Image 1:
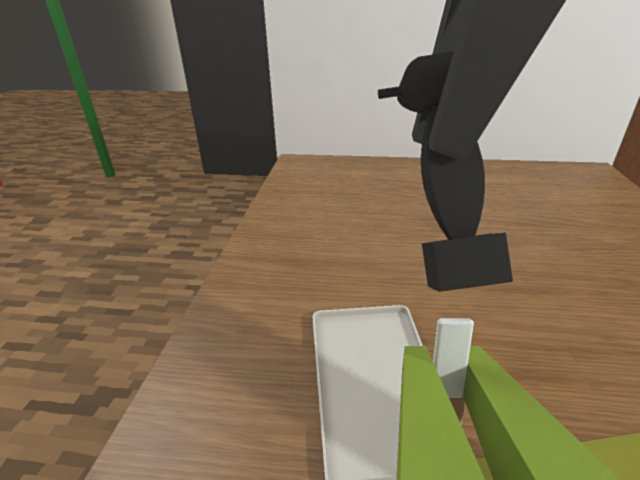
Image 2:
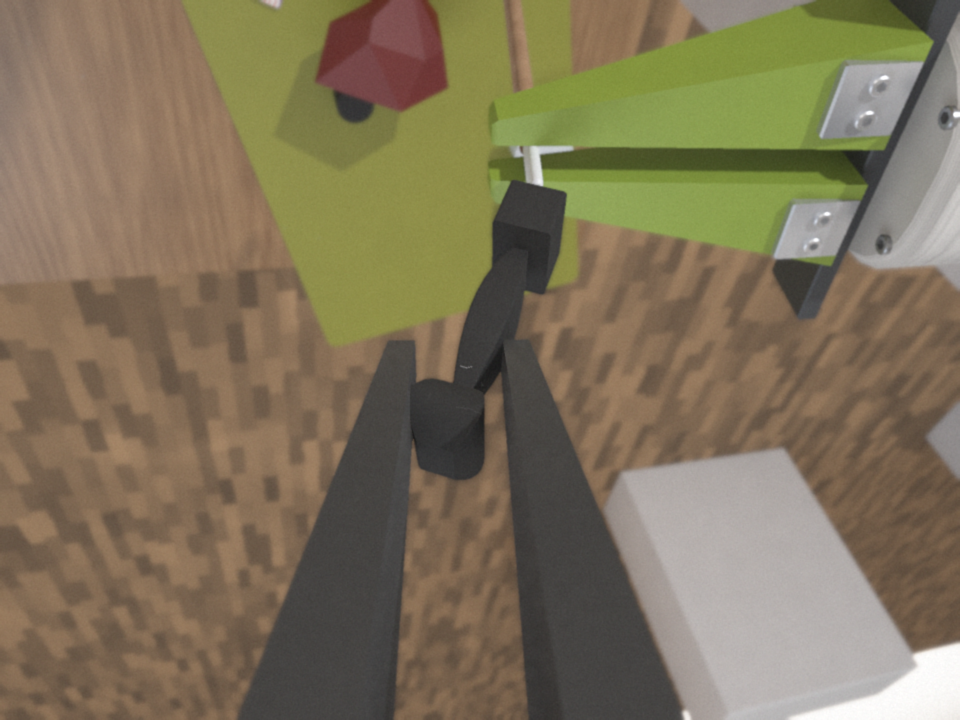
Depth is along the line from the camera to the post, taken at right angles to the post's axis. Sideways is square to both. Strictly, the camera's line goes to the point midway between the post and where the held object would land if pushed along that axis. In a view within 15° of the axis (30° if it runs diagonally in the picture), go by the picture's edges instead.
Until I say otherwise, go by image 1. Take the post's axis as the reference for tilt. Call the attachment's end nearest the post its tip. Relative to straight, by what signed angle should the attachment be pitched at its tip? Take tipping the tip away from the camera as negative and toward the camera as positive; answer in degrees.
-16°

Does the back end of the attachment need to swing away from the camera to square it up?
No

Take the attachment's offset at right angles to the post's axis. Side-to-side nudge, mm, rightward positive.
-1.9 mm

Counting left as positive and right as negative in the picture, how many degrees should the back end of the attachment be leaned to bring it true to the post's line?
-15°

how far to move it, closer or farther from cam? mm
closer, 1.7 mm
